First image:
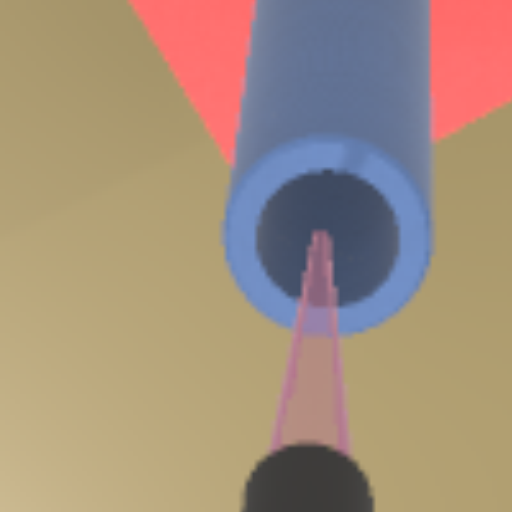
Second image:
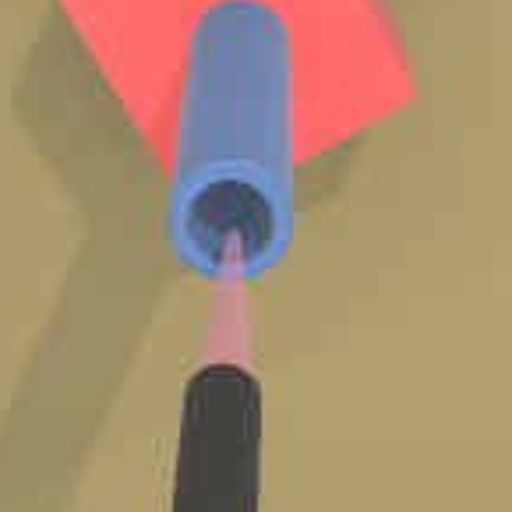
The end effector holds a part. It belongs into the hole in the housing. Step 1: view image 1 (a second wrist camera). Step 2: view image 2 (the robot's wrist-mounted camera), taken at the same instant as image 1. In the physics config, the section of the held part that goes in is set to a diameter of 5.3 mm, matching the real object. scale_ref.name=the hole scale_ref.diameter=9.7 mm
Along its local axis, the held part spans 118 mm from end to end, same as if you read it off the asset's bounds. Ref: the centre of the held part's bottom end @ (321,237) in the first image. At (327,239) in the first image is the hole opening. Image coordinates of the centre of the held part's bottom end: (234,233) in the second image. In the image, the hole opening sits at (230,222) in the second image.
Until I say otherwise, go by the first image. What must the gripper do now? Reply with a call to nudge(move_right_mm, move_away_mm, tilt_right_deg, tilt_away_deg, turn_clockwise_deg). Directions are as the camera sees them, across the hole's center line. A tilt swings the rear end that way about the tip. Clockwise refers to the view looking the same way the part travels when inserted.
nudge(0.5, 0.7, 0, 0, 0)
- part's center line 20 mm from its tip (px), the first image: (315,349)
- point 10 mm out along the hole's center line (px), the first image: (324,294)
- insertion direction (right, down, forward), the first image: [0.00, -0.53, 0.85]
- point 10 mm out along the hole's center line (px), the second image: (228,254)
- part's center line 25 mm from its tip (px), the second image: (228,322)
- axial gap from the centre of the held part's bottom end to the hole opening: 1.5 mm
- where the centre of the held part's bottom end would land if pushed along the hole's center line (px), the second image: (234,228)
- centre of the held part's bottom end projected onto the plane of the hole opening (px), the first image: (321,229)
